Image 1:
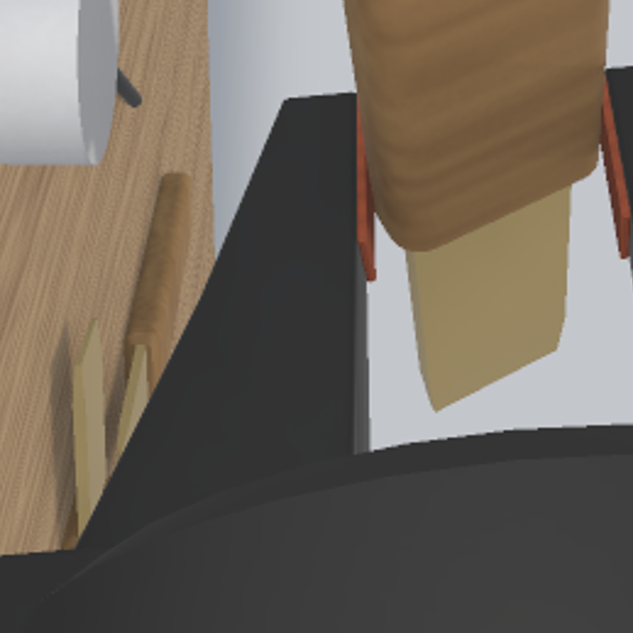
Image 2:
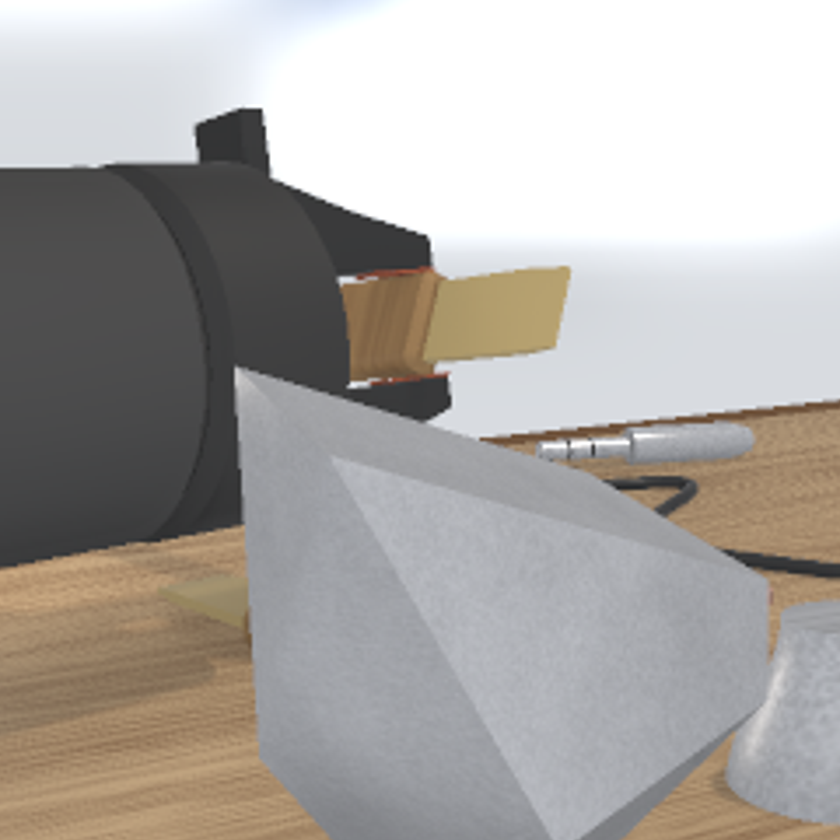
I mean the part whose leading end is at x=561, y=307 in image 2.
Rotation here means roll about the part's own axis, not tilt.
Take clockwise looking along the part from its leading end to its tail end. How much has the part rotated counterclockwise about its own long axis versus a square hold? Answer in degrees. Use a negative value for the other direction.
-25
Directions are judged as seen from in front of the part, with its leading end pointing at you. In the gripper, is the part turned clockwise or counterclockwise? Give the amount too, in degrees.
Clockwise, 25°
